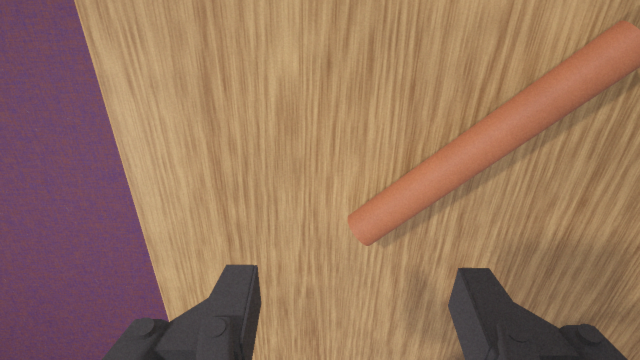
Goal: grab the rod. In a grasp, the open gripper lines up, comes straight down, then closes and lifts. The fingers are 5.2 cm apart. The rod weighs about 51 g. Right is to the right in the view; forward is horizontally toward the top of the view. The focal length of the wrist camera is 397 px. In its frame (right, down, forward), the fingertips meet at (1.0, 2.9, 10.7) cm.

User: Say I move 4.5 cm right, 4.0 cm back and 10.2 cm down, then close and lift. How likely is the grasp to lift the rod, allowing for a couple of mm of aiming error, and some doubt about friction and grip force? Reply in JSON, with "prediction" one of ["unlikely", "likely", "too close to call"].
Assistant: {"prediction": "unlikely"}

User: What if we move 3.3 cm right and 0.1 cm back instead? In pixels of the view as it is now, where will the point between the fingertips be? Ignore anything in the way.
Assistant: (477, 289)
